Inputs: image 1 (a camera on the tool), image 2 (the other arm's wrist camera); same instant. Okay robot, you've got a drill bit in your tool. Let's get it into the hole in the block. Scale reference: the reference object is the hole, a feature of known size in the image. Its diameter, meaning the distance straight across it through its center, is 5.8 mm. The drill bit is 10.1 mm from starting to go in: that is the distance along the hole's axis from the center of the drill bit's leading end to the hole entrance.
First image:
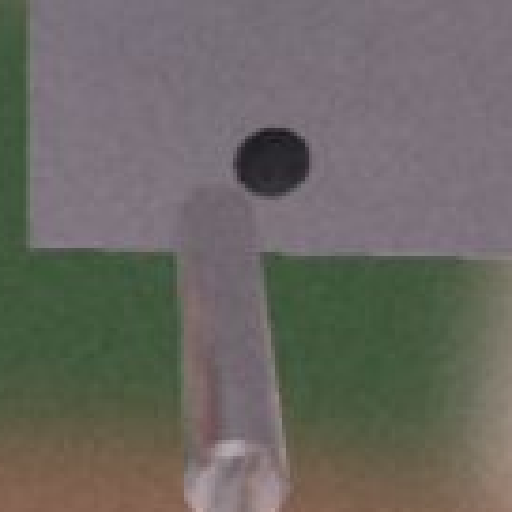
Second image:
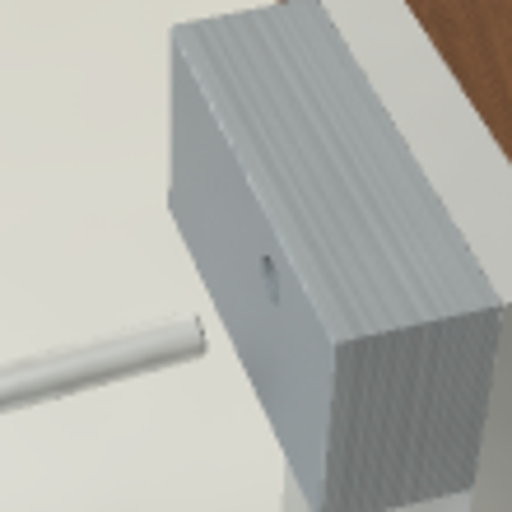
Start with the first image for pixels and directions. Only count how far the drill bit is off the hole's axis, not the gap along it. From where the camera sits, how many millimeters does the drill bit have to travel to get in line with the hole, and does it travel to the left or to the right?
5 mm, to the right

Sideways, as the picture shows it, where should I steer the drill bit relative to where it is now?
Further right

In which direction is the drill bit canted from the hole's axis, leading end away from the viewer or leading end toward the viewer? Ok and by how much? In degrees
Away, 3°

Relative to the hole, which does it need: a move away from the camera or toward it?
away

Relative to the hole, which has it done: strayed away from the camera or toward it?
toward
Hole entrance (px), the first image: x=272, y=162
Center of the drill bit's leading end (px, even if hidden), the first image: x=214, y=217
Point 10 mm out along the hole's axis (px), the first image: x=284, y=227
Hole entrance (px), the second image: x=271, y=279
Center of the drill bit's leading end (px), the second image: x=200, y=333
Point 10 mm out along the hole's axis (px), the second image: x=186, y=298
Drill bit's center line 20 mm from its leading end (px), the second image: x=28, y=381
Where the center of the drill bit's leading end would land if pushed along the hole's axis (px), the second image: x=285, y=313
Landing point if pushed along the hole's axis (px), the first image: x=207, y=153

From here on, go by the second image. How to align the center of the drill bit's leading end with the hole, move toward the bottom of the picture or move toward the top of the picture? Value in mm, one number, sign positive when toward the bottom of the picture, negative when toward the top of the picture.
-4

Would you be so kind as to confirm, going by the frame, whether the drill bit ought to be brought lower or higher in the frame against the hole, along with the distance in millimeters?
Higher, 4 mm
